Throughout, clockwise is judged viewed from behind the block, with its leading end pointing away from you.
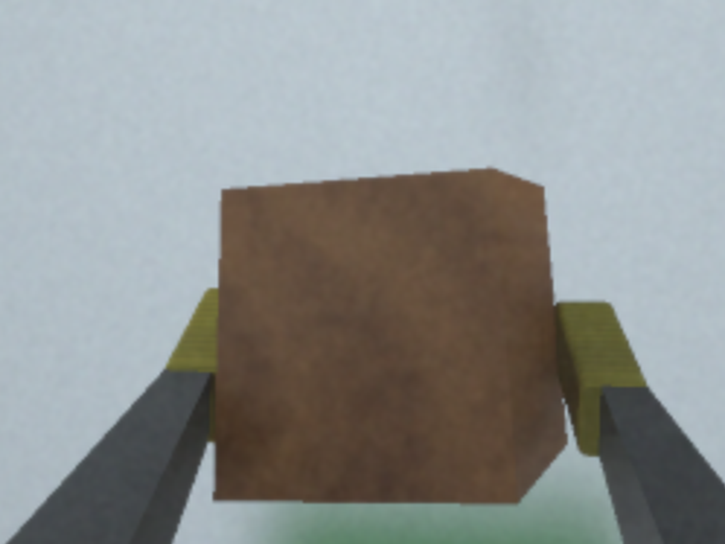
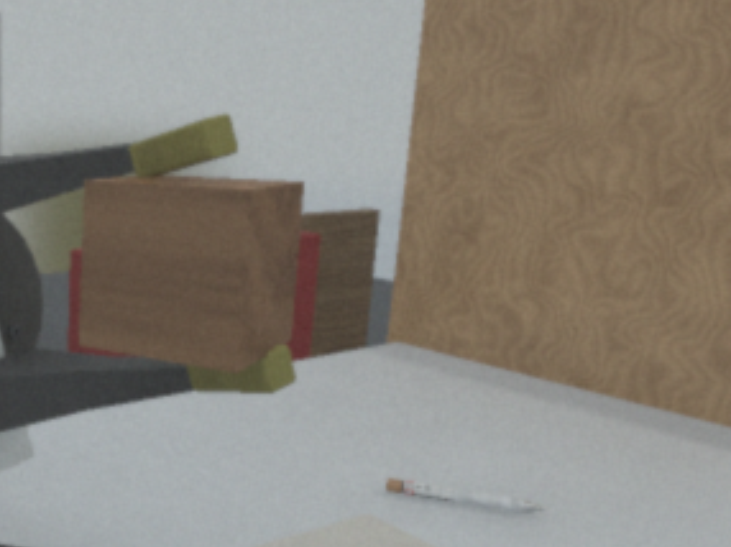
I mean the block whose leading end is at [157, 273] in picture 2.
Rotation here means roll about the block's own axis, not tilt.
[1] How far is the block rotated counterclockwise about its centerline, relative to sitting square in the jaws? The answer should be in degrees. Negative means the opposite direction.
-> 17
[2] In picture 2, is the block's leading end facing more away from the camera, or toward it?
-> toward
